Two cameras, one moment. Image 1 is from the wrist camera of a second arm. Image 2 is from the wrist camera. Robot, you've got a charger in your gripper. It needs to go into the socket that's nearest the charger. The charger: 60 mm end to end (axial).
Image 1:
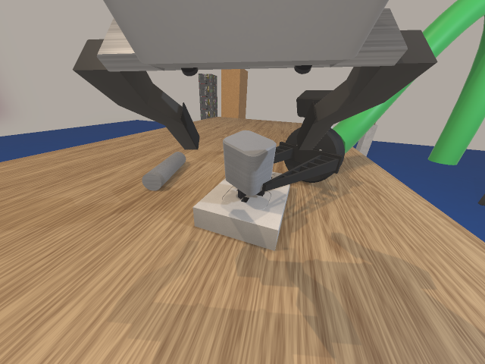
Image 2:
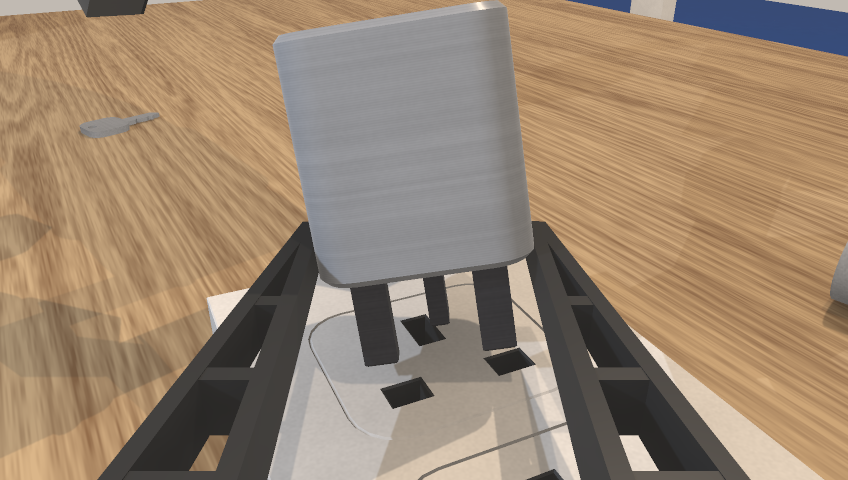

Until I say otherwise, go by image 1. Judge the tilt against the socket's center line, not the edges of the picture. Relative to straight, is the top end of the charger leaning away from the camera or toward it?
It leans 15 degrees toward the camera.

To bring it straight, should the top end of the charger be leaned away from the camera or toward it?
Lean it 15 degrees away from the camera.

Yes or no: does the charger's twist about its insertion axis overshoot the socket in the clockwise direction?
Yes
